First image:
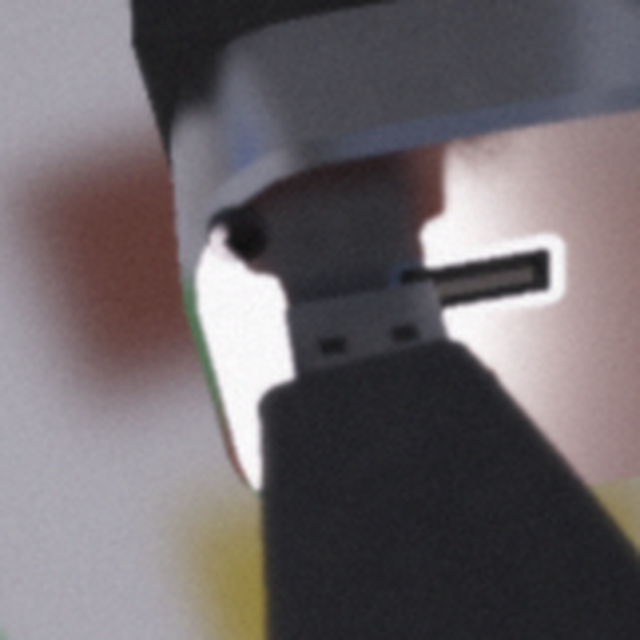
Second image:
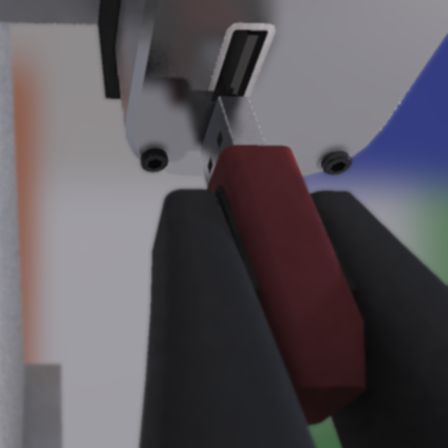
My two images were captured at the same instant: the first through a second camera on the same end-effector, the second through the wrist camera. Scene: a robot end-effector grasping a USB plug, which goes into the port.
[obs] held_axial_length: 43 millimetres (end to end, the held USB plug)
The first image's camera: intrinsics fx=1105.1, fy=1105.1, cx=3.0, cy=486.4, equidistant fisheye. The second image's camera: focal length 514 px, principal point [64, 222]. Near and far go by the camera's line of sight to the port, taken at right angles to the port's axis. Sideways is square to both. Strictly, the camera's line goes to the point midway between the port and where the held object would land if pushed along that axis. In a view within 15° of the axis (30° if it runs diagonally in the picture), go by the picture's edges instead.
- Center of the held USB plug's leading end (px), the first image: [360, 314]
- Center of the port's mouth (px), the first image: [477, 281]
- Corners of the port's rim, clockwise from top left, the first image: [399, 270], [551, 244], [551, 292], [405, 317]
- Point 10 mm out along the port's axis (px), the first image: [510, 367]
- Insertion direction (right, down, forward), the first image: [0.08, -0.74, 0.67]
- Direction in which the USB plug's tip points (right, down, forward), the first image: [0.08, -0.74, 0.67]
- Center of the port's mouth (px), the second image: [237, 69]
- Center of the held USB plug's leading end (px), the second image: [221, 127]
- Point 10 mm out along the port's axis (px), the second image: [254, 116]
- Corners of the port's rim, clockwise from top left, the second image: [233, 29], [269, 30], [240, 104], [209, 103]
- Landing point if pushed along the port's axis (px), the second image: [220, 122]
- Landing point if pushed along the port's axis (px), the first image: [357, 305]
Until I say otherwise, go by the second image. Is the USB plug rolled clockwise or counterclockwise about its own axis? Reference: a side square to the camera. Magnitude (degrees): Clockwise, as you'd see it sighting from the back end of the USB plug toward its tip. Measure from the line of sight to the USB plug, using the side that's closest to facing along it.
28 deg clockwise
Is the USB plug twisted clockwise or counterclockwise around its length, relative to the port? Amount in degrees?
0 deg
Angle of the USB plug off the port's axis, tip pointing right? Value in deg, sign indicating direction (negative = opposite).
0
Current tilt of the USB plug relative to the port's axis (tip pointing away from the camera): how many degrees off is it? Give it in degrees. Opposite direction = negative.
0
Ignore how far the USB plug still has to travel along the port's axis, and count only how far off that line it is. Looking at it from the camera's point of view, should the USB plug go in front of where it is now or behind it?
front
